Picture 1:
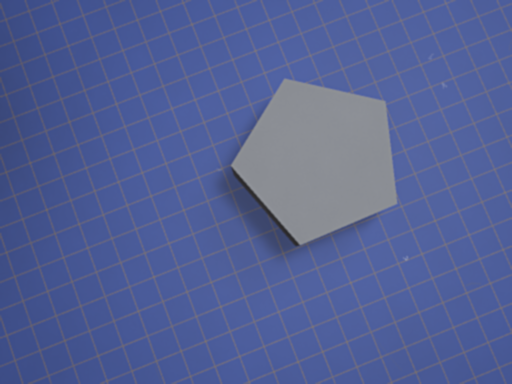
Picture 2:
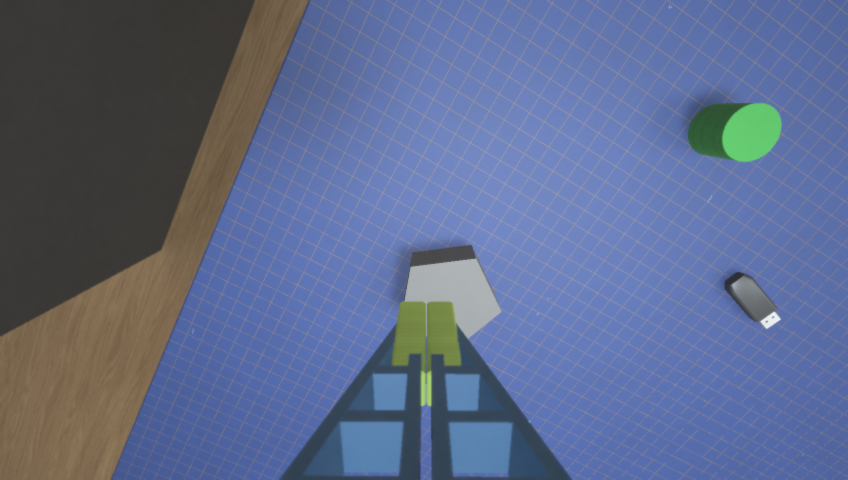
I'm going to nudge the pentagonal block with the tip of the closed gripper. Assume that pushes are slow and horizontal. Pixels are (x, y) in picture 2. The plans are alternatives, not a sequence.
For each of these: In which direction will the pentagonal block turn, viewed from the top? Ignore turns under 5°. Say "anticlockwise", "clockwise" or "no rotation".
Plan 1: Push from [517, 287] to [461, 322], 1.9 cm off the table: clockwise
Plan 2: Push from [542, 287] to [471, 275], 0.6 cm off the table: anticlockwise
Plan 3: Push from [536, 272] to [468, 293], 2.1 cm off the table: no rotation
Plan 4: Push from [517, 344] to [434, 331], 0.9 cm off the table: clockwise
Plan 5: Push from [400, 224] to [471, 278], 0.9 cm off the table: clockwise
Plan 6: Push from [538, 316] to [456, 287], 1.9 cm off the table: anticlockwise
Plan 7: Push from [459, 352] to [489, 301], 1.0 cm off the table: anticlockwise
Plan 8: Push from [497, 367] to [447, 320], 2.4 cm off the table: clockwise
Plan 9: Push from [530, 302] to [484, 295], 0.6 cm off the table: no rotation
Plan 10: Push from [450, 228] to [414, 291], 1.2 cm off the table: anticlockwise
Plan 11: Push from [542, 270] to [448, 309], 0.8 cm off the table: clockwise
